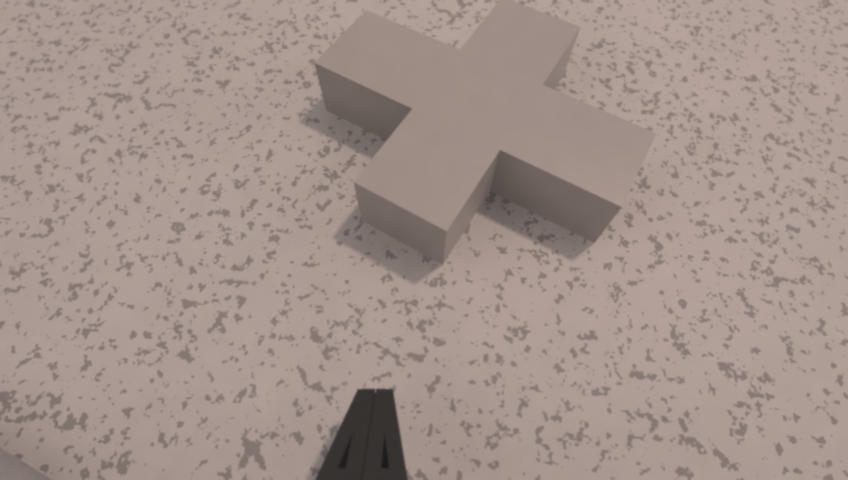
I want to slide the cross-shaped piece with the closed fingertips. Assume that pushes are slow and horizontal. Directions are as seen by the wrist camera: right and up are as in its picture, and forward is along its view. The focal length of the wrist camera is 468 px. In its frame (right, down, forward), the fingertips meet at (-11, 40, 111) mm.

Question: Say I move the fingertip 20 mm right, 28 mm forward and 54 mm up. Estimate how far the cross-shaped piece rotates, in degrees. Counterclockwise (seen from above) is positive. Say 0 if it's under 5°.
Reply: 0

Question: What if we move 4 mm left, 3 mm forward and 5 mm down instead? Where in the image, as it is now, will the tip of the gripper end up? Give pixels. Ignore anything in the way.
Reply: (362, 426)
